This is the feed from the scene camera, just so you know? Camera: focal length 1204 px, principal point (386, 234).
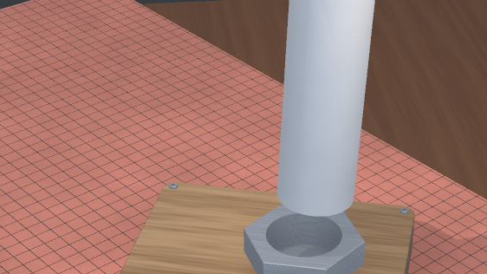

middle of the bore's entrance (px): (304, 234)
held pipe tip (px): (315, 194)
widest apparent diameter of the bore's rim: 76 px
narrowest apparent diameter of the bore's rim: 44 px
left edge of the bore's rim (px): (265, 233)
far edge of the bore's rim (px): (304, 213)
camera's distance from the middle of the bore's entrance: 57.6 cm
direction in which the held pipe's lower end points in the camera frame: [-0.10, 0.82, 0.57]
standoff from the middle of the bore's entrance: 23.1 mm
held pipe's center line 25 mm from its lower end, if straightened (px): (316, 148)
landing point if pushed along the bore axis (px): (314, 235)
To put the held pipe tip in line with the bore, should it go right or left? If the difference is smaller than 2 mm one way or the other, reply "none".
left
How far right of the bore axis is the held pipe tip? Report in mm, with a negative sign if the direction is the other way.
5.1
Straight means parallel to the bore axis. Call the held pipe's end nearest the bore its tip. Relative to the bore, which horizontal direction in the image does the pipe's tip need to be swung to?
Right
